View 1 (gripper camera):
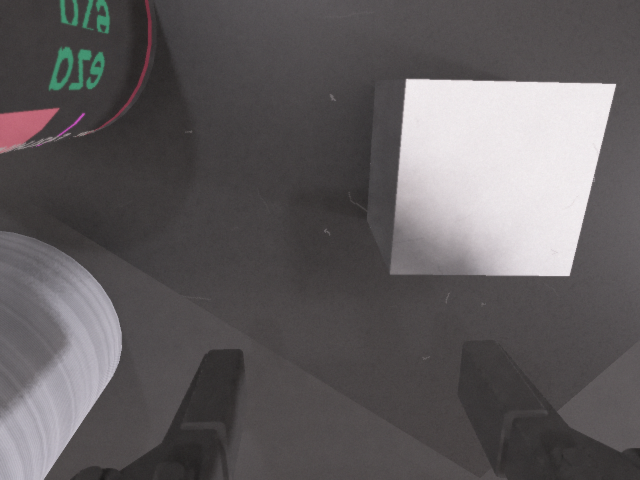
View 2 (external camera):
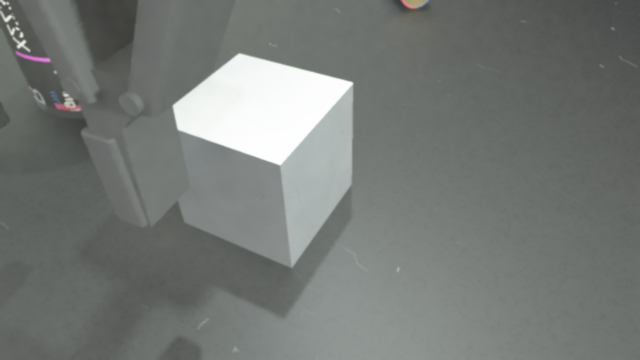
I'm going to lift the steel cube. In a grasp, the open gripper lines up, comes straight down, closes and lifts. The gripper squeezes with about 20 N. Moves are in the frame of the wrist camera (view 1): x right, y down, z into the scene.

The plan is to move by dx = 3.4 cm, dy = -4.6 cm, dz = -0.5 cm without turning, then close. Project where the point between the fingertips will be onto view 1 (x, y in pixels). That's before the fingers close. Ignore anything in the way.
[479, 211]

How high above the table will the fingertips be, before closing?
4.0 cm

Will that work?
Yes
